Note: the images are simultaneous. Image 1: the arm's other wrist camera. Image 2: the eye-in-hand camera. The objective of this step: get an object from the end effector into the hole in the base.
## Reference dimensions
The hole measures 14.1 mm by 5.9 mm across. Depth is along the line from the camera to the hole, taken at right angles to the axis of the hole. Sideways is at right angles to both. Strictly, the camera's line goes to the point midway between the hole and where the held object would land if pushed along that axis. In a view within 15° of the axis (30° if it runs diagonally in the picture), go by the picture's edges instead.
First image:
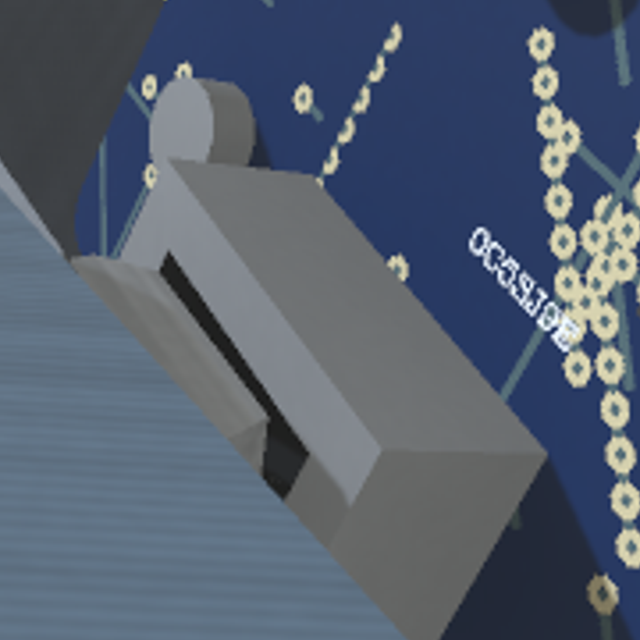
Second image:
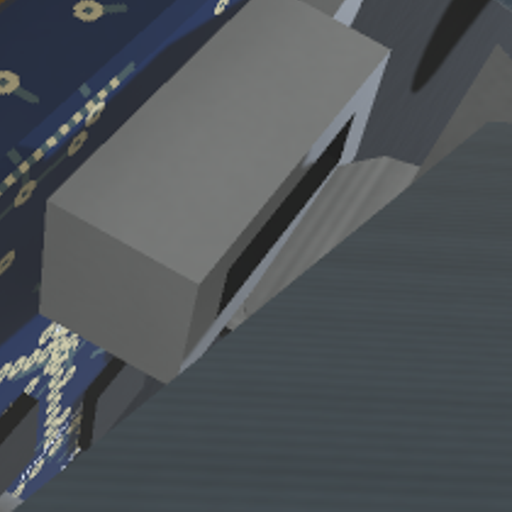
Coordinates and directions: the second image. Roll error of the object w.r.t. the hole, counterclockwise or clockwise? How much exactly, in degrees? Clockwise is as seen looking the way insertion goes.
5° counterclockwise
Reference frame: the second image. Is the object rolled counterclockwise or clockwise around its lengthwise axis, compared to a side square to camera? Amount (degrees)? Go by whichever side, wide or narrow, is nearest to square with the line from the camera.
28° clockwise
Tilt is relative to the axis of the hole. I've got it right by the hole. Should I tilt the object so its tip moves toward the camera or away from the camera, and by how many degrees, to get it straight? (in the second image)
Tip toward the camera, 15°
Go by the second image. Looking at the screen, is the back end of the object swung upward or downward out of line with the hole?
upward
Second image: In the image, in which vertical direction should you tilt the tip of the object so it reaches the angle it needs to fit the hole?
Up
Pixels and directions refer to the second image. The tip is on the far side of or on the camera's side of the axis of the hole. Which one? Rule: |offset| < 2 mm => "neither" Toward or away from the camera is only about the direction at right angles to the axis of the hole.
neither
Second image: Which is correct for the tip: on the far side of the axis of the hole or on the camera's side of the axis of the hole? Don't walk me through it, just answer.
Far side
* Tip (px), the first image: [205, 379]
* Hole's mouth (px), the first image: [209, 394]
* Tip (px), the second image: [298, 252]
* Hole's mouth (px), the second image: [289, 210]
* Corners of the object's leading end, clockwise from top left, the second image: [337, 165], [346, 206], [255, 344], [242, 305]
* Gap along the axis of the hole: 1.8 mm
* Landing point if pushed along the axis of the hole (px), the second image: [274, 238]
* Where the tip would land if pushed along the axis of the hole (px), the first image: [236, 381]
